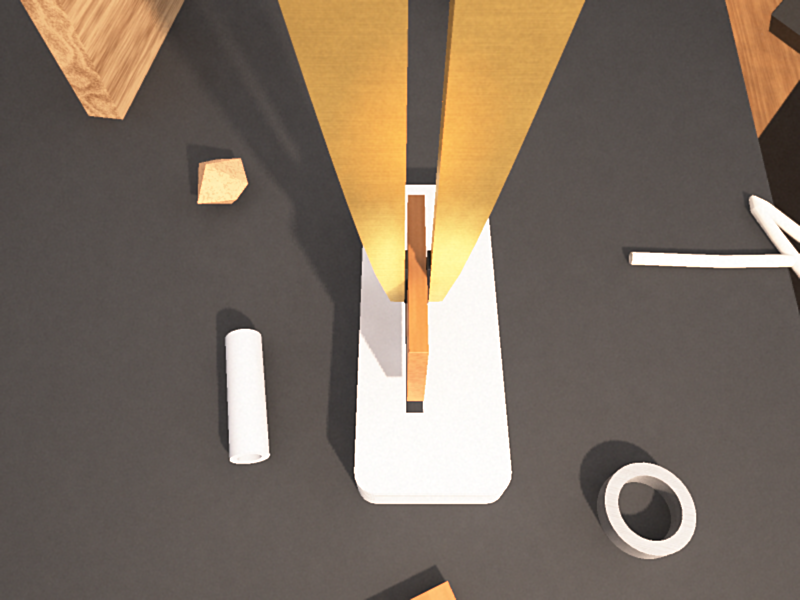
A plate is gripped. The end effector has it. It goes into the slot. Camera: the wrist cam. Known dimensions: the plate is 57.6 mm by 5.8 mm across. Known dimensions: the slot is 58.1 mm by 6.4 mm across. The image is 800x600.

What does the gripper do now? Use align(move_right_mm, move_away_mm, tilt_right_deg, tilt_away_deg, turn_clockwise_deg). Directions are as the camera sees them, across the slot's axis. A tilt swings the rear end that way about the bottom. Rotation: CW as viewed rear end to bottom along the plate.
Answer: align(-0.2, -0.2, 0, 0, 0)
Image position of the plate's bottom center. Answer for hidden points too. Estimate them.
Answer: [414, 326]
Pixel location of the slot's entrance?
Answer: [413, 339]
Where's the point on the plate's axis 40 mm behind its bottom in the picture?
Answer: [417, 268]
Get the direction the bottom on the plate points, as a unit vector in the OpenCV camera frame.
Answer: [0.00, 0.49, 0.87]
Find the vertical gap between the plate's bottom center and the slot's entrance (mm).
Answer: 11.1 mm
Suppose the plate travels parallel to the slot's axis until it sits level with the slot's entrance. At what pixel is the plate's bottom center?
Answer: [414, 339]
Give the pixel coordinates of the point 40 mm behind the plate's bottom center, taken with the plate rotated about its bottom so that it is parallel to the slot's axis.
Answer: [417, 267]
